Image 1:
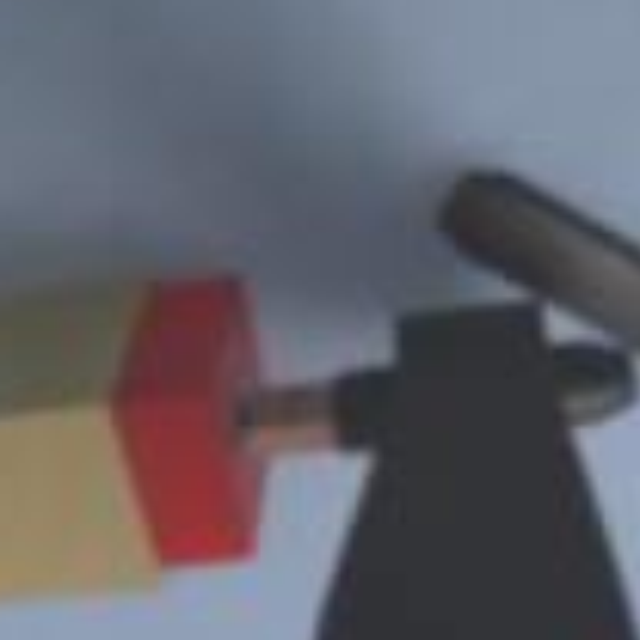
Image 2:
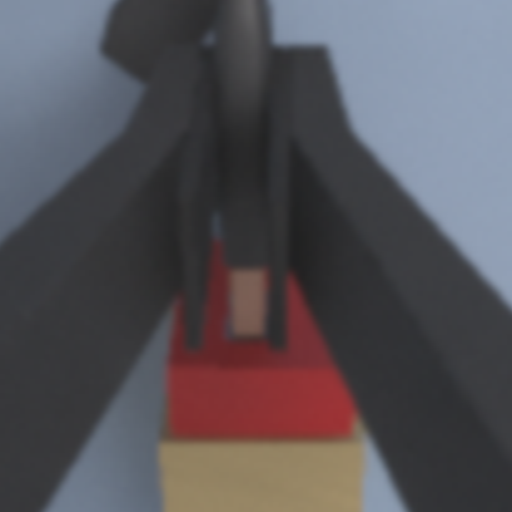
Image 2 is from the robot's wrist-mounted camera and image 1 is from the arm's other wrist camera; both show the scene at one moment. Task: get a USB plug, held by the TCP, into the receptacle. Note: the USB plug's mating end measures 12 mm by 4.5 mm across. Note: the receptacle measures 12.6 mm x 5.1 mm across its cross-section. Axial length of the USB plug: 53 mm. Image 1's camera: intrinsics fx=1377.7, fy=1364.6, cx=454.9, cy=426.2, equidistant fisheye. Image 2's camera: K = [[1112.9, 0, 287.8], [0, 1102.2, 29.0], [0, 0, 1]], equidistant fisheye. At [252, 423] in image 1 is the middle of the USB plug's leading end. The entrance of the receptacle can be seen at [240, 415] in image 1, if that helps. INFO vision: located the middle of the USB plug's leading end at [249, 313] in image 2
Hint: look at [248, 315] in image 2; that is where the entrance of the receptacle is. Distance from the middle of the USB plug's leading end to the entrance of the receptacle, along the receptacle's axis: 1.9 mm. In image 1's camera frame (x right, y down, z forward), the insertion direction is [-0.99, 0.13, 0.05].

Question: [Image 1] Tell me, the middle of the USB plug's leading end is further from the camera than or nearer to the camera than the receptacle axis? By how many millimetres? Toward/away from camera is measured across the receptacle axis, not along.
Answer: 2 mm nearer

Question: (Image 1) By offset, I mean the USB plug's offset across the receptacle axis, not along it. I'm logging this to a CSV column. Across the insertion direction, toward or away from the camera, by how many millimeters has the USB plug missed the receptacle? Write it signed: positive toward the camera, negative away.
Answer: 2
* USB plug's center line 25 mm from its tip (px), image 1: [433, 400]
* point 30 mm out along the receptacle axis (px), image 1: [454, 387]
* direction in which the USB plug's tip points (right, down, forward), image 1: [-0.99, 0.13, 0.05]
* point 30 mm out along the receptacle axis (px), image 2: [245, 139]
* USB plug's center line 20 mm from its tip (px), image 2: [247, 197]
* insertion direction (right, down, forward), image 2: [0.00, 0.94, 0.35]
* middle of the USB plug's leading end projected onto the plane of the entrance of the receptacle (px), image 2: [249, 324]
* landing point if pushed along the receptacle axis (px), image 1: [238, 425]

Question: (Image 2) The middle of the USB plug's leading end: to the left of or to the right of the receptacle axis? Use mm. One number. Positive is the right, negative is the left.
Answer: 0

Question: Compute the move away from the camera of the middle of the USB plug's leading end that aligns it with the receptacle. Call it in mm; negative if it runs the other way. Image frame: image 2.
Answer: 2

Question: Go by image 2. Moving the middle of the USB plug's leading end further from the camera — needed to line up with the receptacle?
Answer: yes
